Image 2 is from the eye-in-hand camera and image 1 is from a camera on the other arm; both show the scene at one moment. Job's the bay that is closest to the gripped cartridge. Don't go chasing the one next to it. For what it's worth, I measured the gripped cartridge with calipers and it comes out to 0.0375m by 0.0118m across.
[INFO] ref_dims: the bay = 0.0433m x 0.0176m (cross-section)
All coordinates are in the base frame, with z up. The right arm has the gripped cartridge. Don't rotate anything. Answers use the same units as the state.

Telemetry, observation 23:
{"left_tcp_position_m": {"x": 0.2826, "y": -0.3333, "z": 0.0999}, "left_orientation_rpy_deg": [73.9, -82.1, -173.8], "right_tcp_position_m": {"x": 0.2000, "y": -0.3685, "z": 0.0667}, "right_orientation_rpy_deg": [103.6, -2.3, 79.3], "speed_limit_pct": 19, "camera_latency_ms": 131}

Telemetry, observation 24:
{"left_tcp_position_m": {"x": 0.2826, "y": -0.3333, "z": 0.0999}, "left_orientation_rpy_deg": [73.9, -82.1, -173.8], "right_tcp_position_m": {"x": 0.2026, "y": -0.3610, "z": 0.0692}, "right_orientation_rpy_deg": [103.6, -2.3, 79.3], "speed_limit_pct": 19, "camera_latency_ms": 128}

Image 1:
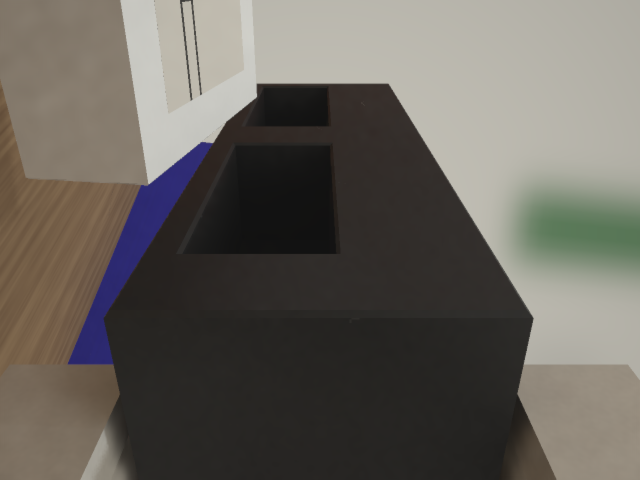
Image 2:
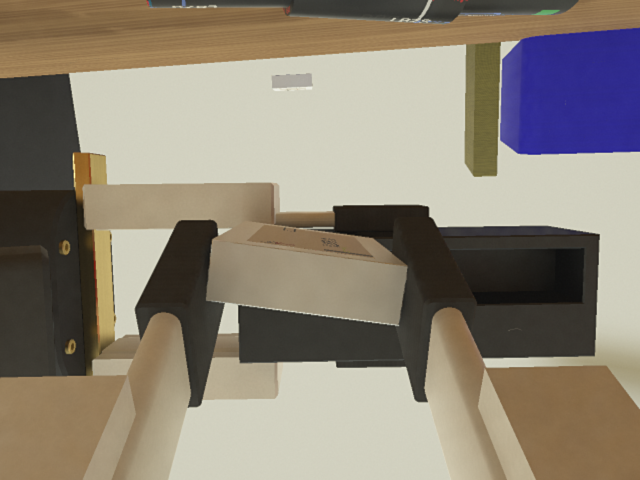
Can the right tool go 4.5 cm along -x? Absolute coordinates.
{"x": 0.1576, "y": -0.3610, "z": 0.0692}

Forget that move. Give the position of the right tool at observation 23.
{"x": 0.2000, "y": -0.3685, "z": 0.0667}
